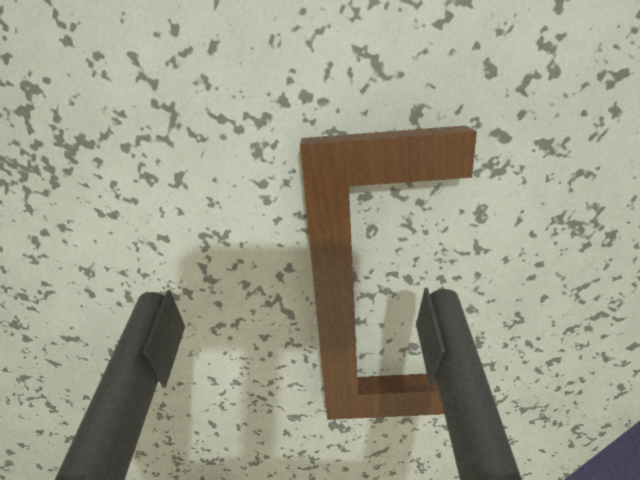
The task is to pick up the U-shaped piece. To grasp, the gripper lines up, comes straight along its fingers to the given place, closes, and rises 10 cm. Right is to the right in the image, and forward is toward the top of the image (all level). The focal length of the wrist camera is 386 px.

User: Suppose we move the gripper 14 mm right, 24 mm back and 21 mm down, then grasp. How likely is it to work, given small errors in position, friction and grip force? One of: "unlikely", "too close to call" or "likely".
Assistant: unlikely
